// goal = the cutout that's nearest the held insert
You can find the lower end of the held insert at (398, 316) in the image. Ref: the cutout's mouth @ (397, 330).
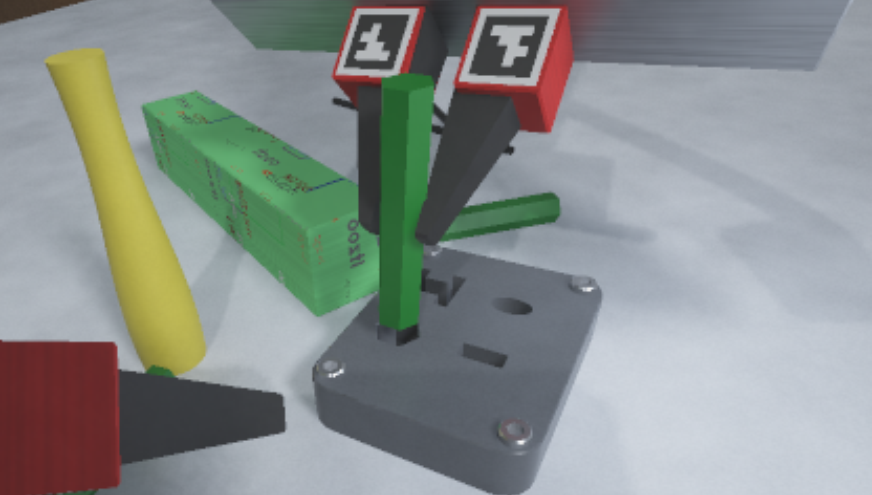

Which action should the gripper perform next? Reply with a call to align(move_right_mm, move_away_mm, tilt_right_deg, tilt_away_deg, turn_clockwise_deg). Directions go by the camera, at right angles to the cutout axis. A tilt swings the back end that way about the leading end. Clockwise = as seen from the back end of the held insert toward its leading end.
align(-0.2, 1.6, -2, 1, -1)
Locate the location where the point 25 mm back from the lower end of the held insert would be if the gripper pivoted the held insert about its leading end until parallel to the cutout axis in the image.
(397, 225)
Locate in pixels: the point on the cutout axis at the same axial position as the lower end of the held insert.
(397, 312)
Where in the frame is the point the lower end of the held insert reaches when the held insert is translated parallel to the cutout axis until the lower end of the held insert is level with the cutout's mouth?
(398, 334)
